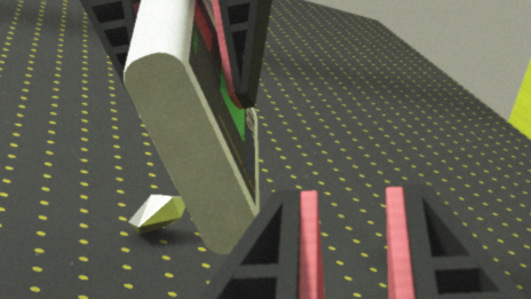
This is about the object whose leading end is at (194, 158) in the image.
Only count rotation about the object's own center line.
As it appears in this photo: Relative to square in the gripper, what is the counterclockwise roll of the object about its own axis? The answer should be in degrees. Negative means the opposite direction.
10

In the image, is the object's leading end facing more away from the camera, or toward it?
Toward
